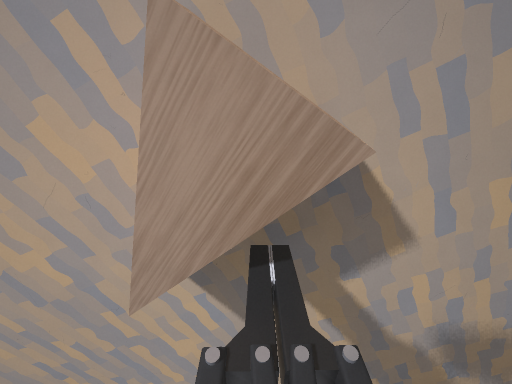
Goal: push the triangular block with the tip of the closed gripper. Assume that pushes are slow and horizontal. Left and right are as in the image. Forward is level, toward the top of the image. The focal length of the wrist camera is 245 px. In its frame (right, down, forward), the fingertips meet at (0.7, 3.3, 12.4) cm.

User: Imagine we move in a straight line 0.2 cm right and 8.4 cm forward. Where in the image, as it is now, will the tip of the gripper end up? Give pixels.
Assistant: (281, 74)

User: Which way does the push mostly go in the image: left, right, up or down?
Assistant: up

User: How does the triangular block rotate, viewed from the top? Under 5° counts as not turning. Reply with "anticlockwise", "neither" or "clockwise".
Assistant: anticlockwise
